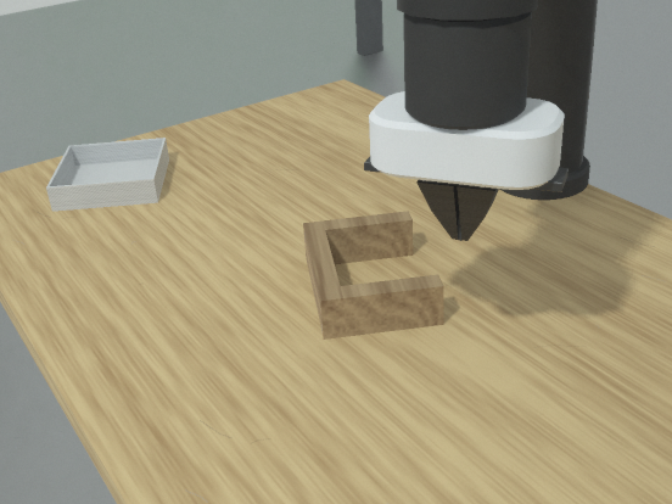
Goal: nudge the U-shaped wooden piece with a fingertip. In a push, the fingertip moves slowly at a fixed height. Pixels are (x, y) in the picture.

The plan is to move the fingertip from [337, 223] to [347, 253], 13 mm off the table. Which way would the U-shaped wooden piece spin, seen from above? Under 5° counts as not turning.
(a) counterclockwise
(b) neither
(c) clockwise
b
